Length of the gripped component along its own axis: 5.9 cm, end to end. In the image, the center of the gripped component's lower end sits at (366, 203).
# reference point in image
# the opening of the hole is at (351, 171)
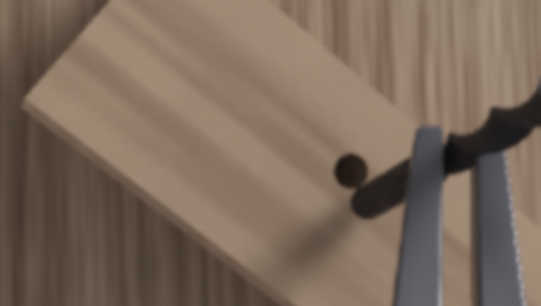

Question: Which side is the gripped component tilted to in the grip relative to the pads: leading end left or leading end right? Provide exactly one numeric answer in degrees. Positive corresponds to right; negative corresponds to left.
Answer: -14.9

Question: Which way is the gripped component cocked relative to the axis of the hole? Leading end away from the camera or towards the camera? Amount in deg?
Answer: 1.2 degrees towards

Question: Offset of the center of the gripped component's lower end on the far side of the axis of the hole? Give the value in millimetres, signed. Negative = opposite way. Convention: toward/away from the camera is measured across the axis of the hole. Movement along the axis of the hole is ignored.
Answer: +1.5

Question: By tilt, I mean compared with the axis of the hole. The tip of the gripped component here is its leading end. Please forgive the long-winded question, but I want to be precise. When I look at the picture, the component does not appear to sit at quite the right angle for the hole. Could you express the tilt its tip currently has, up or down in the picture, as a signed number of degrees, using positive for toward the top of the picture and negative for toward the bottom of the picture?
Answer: -9.6°

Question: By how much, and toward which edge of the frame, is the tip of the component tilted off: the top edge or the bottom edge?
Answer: 9.6° toward the bottom edge
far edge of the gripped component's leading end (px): (379, 202)
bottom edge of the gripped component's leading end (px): (367, 216)
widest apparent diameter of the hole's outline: 36 px
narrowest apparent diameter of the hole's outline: 34 px
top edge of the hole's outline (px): (350, 153)
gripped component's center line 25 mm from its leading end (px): (428, 168)
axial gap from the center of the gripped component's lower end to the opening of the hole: 1.7 mm
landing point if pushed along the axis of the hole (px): (362, 203)
